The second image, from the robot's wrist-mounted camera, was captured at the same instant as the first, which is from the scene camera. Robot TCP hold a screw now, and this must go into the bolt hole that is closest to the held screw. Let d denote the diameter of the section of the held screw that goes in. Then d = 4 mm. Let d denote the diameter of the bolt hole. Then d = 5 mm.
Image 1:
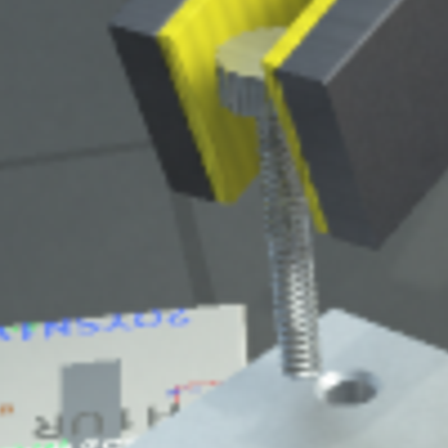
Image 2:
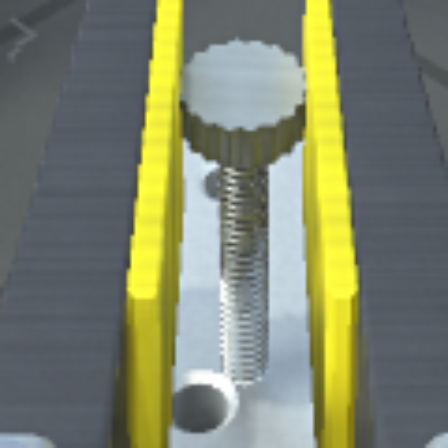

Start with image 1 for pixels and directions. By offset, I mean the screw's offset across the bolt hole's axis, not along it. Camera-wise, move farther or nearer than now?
Nearer
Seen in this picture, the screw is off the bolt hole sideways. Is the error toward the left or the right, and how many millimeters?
Toward the left, 4 mm
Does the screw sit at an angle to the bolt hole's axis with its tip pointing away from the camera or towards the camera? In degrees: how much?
0°
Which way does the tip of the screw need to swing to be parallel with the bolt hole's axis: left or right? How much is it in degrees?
Right, 1°
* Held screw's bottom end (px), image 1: [302, 370]
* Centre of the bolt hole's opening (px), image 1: [348, 387]
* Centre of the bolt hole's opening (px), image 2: [199, 402]
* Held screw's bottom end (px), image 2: [244, 367]
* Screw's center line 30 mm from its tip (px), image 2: [242, 97]
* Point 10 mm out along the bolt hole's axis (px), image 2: [197, 317]
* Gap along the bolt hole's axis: 2 mm
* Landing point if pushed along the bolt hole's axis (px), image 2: [244, 382]
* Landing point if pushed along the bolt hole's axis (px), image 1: [304, 387]
